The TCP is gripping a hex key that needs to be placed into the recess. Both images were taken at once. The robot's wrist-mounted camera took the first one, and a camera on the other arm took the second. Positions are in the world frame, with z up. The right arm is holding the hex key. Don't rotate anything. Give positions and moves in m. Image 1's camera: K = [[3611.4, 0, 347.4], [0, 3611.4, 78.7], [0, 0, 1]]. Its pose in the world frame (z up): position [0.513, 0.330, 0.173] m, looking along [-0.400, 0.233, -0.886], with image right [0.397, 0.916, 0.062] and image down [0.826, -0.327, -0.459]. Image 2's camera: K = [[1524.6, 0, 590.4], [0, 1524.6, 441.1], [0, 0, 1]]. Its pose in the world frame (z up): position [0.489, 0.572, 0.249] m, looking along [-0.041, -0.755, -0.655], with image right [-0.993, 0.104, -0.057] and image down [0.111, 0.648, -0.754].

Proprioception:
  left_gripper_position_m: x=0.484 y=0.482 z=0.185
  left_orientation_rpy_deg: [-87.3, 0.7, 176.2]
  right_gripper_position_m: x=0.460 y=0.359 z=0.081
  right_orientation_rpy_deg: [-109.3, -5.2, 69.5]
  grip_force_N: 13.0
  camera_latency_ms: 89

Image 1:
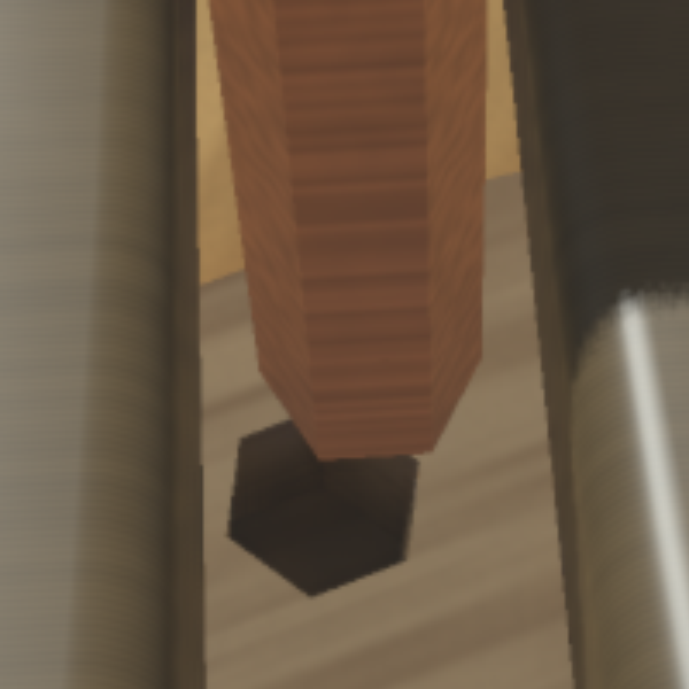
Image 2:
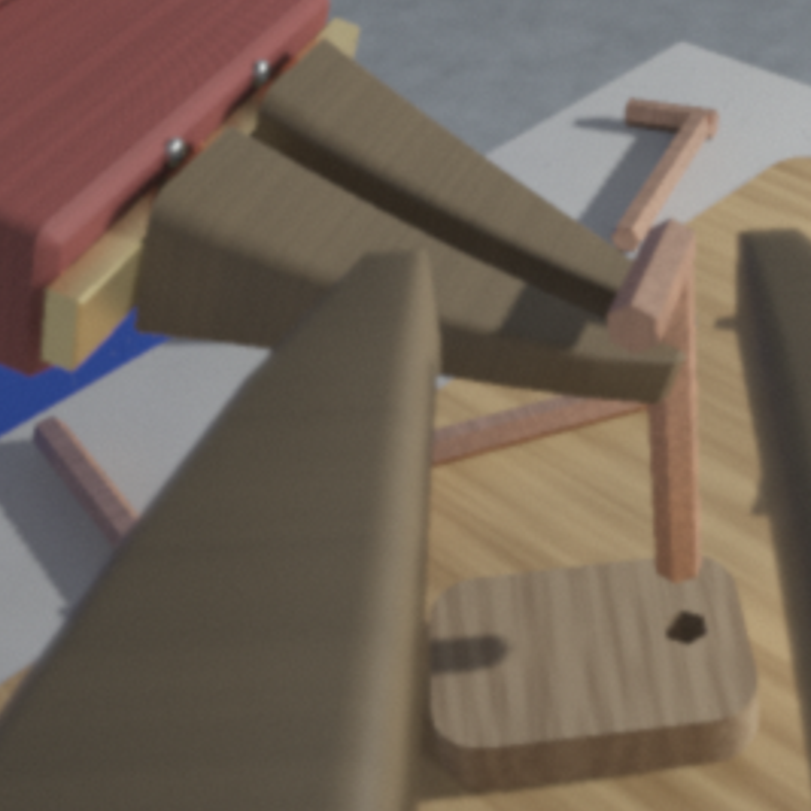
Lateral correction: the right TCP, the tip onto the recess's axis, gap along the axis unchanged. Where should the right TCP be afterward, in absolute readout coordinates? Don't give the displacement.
x=0.459 y=0.358 z=0.081
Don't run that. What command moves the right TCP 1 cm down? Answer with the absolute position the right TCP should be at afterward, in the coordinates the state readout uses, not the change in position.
x=0.460 y=0.359 z=0.071
